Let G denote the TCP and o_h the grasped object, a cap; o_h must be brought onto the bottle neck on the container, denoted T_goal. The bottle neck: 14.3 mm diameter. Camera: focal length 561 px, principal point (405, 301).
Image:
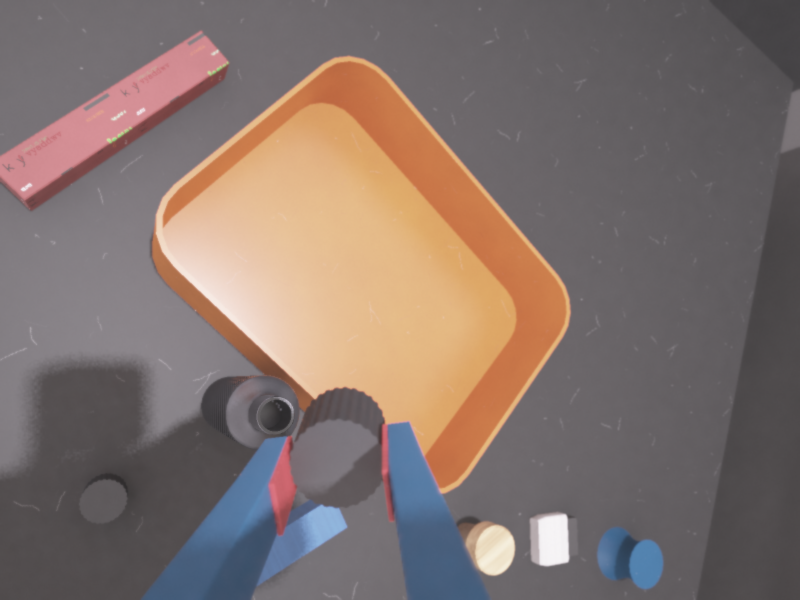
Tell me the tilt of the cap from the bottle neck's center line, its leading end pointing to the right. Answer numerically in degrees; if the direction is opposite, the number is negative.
+22.0

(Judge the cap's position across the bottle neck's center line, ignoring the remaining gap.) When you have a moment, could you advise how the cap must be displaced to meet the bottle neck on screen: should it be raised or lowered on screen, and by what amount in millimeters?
Lowered, 2 mm

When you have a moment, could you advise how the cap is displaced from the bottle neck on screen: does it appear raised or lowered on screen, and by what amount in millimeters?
Raised, 2 mm

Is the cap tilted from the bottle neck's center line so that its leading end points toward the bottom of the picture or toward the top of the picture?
up

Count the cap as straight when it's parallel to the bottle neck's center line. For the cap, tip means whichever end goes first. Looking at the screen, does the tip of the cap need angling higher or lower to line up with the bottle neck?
Lower

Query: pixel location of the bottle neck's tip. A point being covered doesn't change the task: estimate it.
(276, 415)

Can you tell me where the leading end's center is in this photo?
(344, 426)

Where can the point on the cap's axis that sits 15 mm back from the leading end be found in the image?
(339, 455)

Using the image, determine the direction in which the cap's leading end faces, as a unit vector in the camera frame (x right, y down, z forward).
[-0.04, -0.19, 0.98]

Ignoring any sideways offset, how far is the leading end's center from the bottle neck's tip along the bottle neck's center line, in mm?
Hard to tell from nearly end-on: about 71 to 94 mm. A look from the side would help.

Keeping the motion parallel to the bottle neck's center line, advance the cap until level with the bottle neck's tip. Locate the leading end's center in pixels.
(269, 409)
